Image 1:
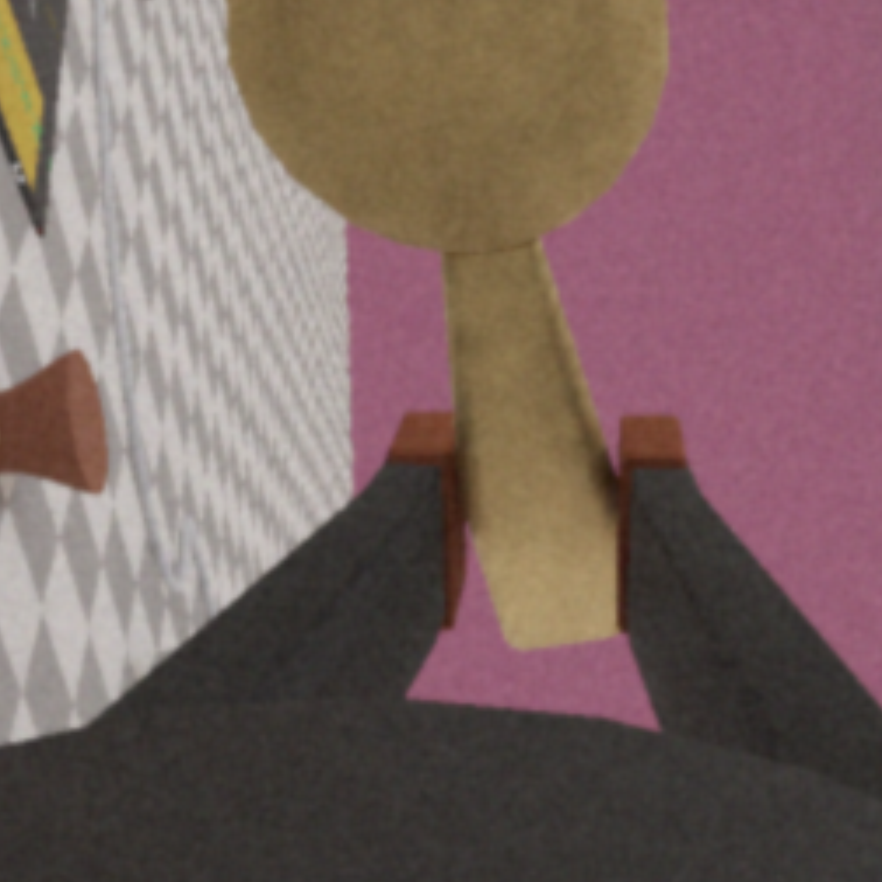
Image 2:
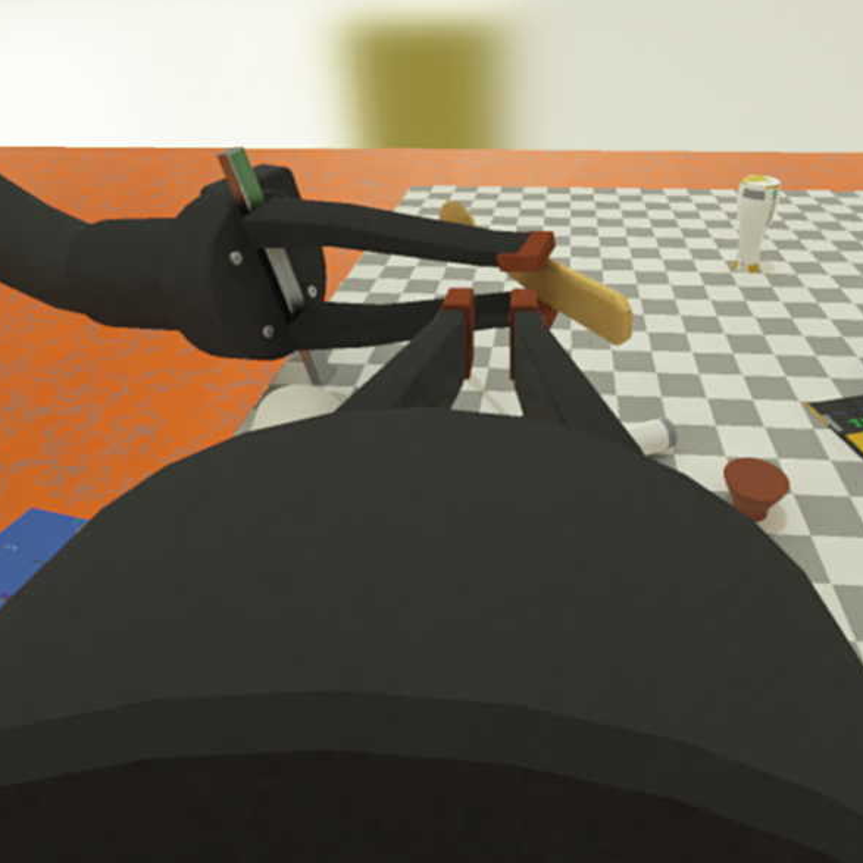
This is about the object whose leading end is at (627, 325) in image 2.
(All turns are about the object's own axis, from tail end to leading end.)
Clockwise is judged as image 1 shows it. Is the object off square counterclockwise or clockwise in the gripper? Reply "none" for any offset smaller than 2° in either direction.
counterclockwise
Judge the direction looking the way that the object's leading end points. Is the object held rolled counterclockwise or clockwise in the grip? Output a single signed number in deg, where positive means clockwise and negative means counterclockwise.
-9
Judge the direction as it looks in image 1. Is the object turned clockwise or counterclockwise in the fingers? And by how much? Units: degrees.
9° counterclockwise
